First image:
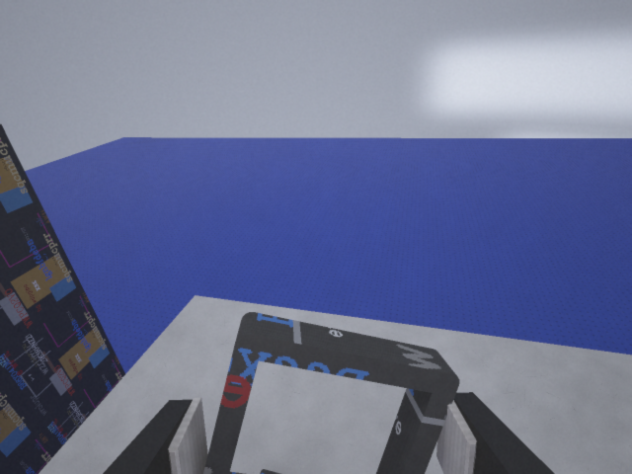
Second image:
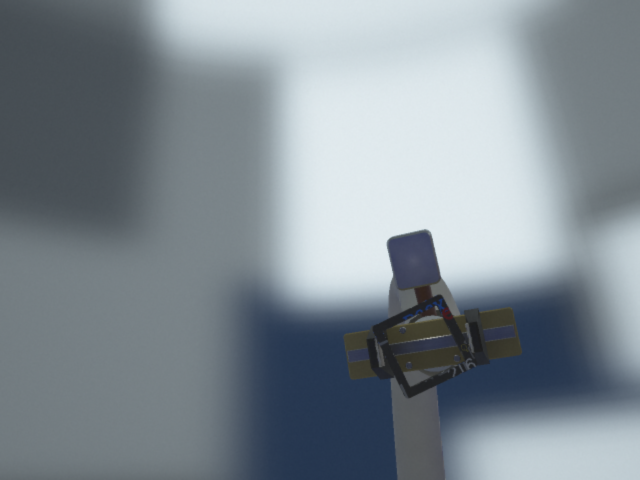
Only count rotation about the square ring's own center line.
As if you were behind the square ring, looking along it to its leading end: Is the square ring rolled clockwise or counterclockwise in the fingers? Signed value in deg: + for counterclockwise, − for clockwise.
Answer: -17
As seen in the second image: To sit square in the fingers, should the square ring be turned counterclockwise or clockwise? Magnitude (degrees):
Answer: 17° clockwise
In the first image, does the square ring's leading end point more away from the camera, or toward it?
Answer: away
